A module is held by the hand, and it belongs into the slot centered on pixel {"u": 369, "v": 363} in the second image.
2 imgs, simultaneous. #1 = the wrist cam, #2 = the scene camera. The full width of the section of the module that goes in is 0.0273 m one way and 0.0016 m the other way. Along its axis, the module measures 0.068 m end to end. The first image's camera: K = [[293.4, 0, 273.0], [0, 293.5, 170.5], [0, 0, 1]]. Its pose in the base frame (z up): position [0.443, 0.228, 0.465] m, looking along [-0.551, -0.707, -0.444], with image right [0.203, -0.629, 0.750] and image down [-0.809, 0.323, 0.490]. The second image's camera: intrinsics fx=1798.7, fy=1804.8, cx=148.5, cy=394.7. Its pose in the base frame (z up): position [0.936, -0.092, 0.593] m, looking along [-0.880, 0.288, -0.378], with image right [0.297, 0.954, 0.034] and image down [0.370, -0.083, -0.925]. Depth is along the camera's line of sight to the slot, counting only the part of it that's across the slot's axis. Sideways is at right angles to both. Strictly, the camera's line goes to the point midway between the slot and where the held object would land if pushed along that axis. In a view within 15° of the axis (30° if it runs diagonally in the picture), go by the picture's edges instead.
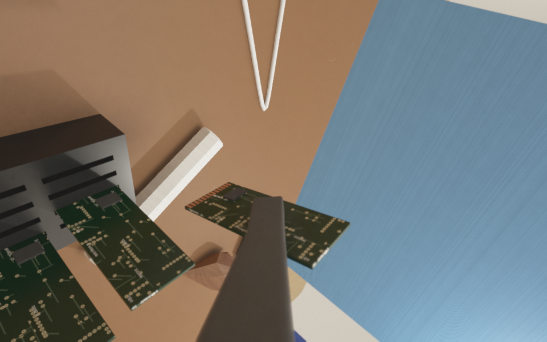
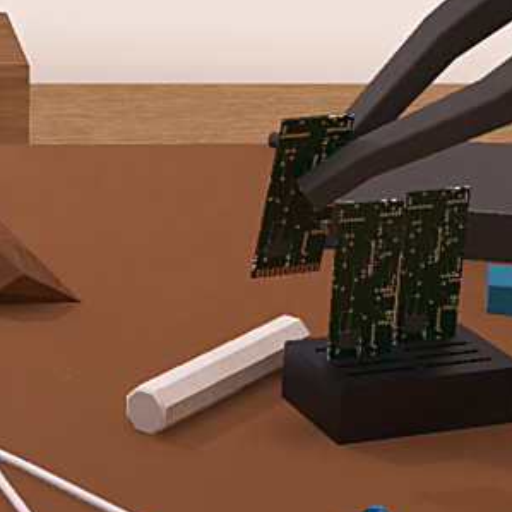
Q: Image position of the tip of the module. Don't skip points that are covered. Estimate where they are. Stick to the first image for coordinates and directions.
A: (207, 194)

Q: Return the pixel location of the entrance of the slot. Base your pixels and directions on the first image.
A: (85, 184)

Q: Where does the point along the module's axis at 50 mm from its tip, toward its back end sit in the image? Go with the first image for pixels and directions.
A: (291, 227)

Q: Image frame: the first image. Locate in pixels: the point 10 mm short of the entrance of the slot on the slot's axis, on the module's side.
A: (95, 196)

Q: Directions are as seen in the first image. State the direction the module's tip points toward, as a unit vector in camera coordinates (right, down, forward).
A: [-0.78, -0.21, 0.60]

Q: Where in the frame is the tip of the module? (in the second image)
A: (284, 274)

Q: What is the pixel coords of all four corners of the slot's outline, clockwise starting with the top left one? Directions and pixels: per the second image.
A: (334, 365), (400, 358), (404, 360), (337, 368)

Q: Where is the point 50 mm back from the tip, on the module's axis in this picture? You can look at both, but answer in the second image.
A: (309, 159)

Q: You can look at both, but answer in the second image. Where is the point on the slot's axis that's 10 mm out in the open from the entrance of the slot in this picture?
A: (371, 338)

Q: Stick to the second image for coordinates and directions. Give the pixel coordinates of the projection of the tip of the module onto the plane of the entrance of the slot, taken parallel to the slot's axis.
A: (278, 372)

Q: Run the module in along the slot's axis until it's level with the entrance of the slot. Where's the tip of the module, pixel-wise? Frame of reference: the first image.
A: (161, 156)

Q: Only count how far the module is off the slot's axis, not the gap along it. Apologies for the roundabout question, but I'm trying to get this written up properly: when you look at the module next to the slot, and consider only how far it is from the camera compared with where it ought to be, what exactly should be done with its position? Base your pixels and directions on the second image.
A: Move it farther from the camera

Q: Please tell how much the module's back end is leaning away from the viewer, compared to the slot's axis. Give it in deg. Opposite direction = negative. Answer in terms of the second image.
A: -17.1

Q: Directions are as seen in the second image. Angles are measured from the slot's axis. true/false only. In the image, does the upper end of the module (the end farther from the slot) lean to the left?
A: false

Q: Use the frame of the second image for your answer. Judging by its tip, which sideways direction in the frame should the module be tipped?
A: Right

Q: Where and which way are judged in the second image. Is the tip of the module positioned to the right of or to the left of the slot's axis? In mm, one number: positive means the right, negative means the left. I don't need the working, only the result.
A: -34.3

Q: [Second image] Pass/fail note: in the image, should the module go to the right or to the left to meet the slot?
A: To the right
